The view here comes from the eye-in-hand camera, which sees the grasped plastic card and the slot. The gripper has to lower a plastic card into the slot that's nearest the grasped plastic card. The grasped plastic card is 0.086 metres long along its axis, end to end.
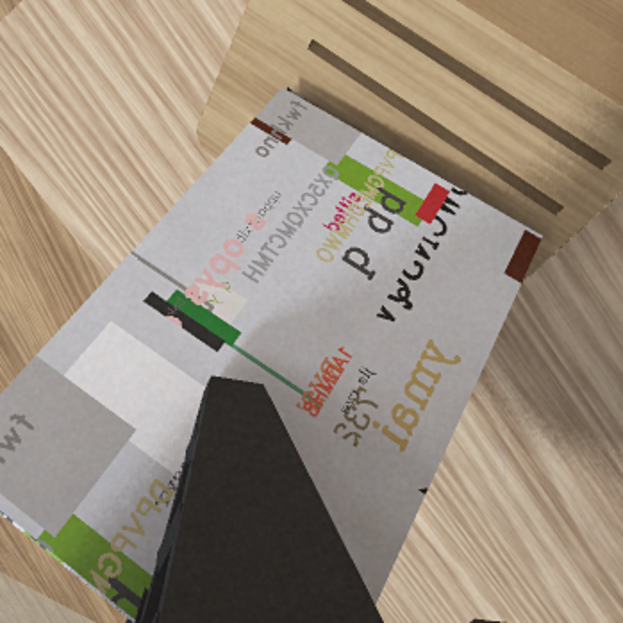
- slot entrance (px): (431, 125)
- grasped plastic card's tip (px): (406, 159)
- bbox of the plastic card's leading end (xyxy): [287, 90, 536, 233]
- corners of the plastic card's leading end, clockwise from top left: (288, 90), (536, 231), (533, 233), (287, 93)
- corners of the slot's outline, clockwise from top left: (312, 38), (564, 207), (555, 215), (307, 48)
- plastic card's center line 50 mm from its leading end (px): (266, 366)
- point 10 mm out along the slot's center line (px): (412, 153)
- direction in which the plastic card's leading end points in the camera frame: [0.53, -0.58, 0.61]
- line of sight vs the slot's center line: 37.2°
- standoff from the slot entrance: 8.7 mm
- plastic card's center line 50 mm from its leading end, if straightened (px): (277, 350)
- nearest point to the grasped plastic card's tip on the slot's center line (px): (414, 149)
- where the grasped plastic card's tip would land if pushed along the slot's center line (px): (422, 134)

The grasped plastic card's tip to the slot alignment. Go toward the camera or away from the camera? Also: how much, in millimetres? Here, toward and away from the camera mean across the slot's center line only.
toward, 3.0 mm

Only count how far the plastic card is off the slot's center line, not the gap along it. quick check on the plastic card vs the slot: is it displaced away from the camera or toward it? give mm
away from the camera, 3.0 mm

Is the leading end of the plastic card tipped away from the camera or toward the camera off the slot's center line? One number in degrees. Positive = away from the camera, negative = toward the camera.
-6.2

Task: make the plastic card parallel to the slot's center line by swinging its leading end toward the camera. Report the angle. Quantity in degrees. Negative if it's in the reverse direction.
-6.2

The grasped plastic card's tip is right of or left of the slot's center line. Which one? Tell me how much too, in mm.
left, 0.3 mm

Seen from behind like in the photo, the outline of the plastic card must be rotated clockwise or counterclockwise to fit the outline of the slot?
clockwise

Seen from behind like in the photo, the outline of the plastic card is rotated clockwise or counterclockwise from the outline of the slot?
counterclockwise
